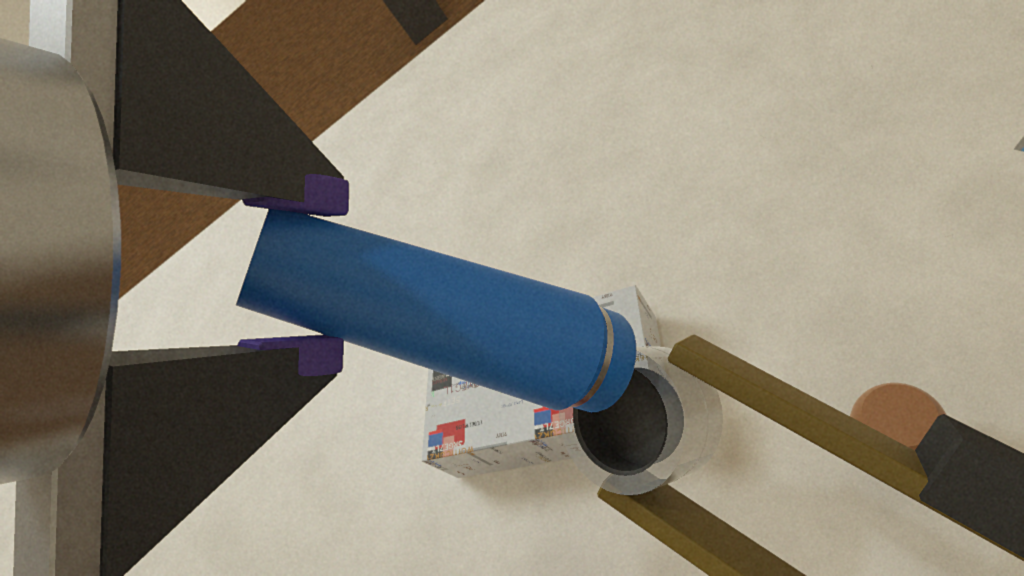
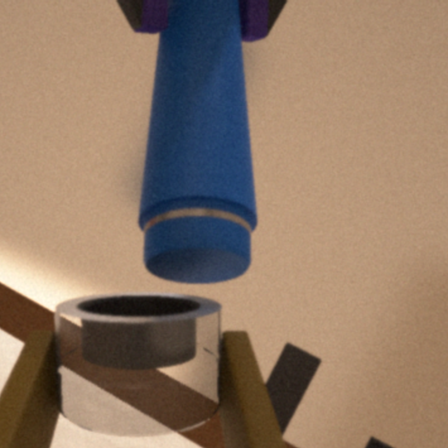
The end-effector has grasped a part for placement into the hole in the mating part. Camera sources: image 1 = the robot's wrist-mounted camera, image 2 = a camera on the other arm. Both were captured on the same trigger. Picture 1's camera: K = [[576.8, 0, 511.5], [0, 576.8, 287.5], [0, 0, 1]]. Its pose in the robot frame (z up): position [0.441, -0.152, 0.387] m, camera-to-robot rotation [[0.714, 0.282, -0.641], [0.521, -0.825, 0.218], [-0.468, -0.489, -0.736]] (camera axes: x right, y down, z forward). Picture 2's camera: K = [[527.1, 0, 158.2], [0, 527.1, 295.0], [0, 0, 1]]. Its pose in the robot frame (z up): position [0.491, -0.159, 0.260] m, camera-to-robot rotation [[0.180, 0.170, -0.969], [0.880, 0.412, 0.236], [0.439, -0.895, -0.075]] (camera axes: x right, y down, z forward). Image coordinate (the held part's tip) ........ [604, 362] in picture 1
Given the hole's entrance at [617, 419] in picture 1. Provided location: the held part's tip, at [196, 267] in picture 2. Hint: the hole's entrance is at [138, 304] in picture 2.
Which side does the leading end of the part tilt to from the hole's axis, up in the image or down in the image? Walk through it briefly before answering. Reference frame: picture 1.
Leading end at [604, 362]
50 mm back along its center line: [419, 305]
If it were straight, that would be at [459, 368]
The difference has a component of 75.8 px up in the image
At about 4.93 px/mm, that's 75.8 / 4.93 = 15.4 mm
Its rear end leans asin(15.4 / 50) = 18° that way, so its leading end points down in the image
So: down
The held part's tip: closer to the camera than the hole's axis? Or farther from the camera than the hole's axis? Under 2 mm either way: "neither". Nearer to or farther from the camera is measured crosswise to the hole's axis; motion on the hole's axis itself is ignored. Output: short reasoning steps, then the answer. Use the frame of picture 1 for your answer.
Picture 1: leading end at [604, 362], hole at [617, 419]
Picture 2: leading end at [196, 267], hole at [138, 304]
Let g be the gap along the axis, d the offset away from picture 1's camera, and s the offset downward in picture 1
s ≈ -14.6 mm
In picture 1 it looks 0.1 mm out along the axis: 0.53 g + 0.85 d + 0.08 s = 0.1
In picture 2 it looks 8.8 mm out along the axis: 0.98 g + 0.14 d - 0.11 s = 8.8
Solving: g = 7.8 mm, d = -3.4 mm
So: closer
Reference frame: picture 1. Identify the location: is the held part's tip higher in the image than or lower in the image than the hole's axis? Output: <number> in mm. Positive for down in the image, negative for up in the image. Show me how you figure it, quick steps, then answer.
Leading end at [604, 362], hole at [617, 419]
Gap along the axis ≈ 7.8 mm
Pushed straight in, it lands at [620, 361]
Its miss has a component of 57.2 px up in the image
Scale that way ≈ 3.91 px/mm
Offset = 57.2 / 3.91 = 14.6 mm
So: -14.6
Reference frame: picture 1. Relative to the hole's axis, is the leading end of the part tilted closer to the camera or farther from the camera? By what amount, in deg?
closer, 20°
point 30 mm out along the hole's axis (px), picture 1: [546, 432]
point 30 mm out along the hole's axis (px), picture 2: [138, 170]
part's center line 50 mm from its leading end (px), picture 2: [199, 91]
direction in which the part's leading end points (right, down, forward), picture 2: [-0.03, 0.95, -0.30]
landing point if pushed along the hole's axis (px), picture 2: [196, 300]
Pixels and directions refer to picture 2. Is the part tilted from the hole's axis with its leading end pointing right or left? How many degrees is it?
left, 1°
